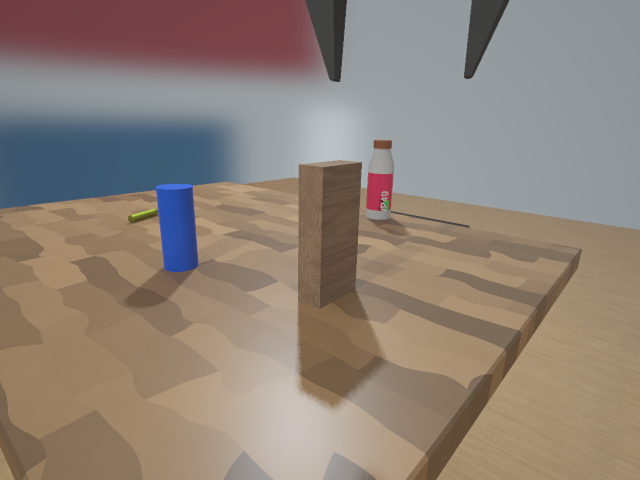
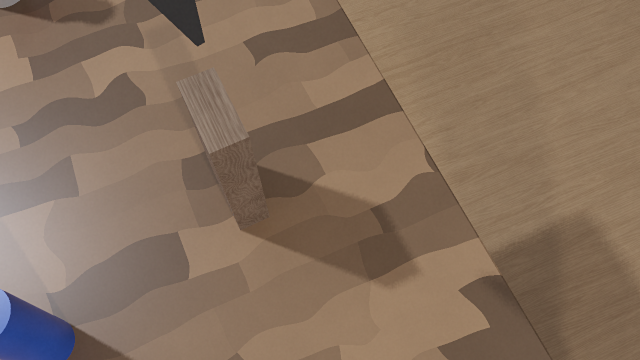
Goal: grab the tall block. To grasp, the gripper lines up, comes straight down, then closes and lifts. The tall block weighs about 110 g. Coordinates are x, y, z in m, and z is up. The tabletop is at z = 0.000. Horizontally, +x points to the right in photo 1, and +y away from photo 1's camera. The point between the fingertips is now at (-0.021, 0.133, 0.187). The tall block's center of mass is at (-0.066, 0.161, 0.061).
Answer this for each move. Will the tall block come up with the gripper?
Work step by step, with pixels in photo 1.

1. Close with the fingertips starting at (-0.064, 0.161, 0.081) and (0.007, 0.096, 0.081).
Open fingertips: (332, 210) and (432, 232)
Their height above the table: 0.081 m
Way in: a finger hits the tall block at (330, 164).
Answer: No.
